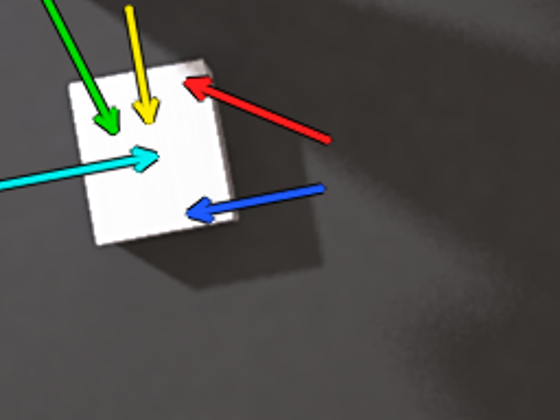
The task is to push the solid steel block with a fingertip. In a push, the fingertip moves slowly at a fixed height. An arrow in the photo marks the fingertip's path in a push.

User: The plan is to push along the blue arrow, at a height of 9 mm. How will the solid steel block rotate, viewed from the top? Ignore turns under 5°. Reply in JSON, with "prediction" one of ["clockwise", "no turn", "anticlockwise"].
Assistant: {"prediction": "clockwise"}
